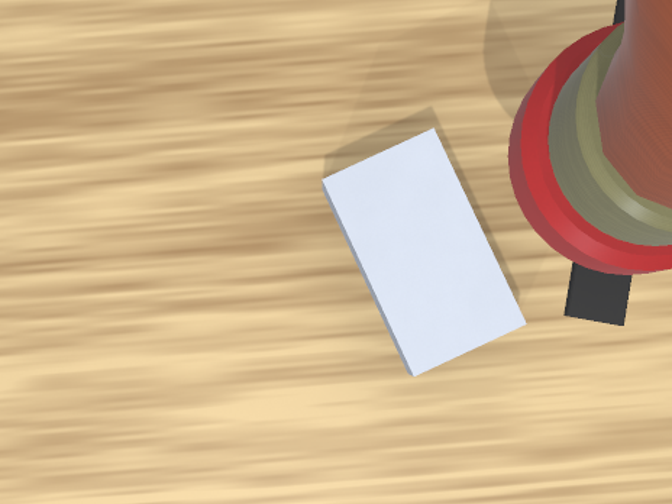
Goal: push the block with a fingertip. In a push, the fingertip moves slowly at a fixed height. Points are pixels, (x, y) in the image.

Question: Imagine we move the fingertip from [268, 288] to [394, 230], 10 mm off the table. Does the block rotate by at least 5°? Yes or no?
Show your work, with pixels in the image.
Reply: In the image, it goes mostly right.
The center of mass is at [420, 254].
The push's line passes above the center of mass.
Pushing right, above the center of mass, turns it clockwise.
Answer: Yes
